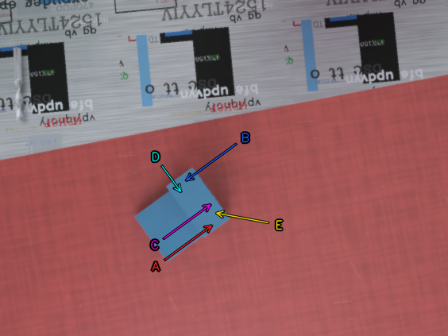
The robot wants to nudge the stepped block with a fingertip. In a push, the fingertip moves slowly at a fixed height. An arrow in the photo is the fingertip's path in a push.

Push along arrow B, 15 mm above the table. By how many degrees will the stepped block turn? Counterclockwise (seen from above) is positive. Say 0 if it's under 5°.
29
